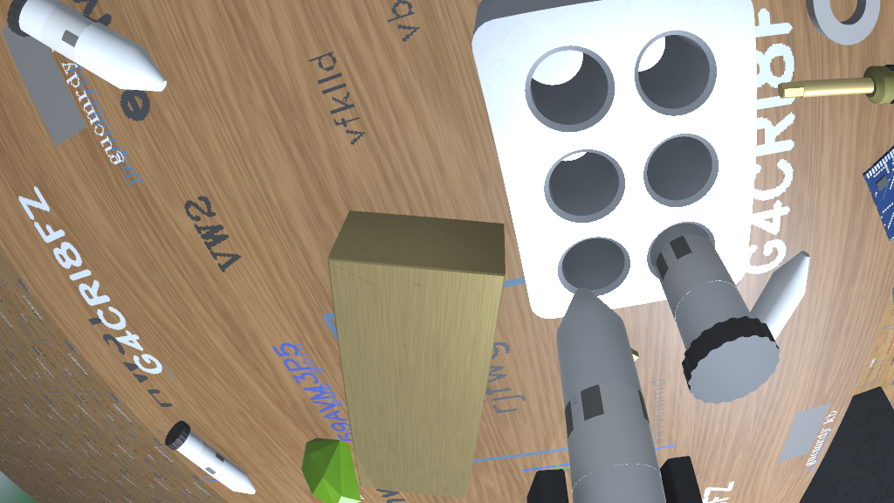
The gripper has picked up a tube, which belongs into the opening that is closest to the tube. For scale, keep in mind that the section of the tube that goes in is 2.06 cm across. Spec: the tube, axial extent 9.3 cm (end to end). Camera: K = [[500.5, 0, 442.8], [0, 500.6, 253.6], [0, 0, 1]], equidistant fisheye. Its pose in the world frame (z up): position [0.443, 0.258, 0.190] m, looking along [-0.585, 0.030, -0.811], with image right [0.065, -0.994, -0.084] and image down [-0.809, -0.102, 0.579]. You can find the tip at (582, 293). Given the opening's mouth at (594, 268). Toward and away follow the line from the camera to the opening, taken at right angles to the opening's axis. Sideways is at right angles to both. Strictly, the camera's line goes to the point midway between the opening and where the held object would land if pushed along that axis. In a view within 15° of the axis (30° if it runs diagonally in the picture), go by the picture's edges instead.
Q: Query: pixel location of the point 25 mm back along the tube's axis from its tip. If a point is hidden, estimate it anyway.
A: (594, 350)
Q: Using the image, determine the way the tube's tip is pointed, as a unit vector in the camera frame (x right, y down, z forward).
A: [0.08, -0.58, 0.81]
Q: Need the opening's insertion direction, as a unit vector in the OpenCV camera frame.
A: [0.08, -0.58, 0.81]
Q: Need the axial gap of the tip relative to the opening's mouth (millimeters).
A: 6
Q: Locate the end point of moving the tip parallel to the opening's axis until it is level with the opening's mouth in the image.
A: (580, 282)
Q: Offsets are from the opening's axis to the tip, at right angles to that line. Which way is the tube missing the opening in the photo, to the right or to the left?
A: It's missing it to the left.
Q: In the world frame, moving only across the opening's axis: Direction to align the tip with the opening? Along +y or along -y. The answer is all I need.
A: -y
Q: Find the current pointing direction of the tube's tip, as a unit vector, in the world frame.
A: [0.00, 0.01, -1.00]
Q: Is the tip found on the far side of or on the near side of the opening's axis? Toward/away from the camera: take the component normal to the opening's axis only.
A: Far side
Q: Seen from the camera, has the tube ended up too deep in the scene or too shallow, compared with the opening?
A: Too deep
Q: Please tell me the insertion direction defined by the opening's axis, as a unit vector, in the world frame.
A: [0.00, 0.00, -1.00]
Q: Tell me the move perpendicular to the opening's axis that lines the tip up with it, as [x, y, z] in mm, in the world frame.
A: [6.4, -3.3, 0.0]
